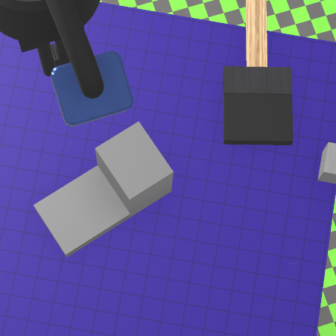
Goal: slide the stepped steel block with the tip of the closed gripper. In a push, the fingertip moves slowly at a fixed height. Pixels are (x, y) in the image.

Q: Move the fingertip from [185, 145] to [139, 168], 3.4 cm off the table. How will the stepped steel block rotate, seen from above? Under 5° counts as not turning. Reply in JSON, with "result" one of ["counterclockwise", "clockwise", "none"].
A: {"result": "none"}
